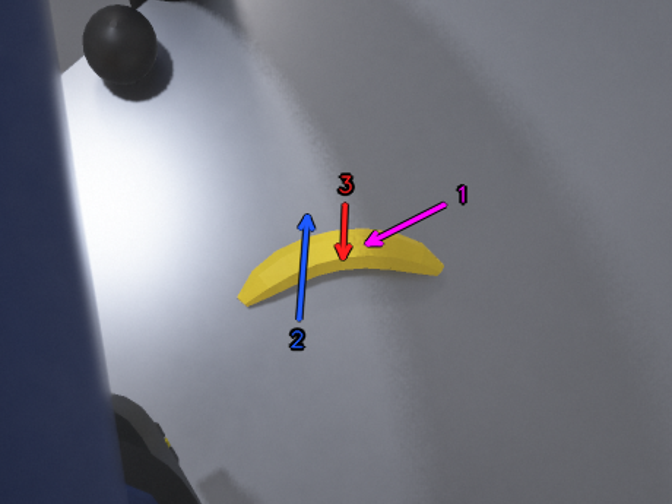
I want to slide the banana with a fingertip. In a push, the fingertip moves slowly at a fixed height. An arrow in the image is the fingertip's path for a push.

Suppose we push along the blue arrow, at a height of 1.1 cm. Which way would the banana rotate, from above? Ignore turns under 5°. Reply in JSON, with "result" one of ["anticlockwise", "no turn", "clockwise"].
{"result": "clockwise"}

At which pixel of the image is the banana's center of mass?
(338, 258)

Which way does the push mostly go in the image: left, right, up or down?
up

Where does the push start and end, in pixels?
From (299, 319) to (307, 216)
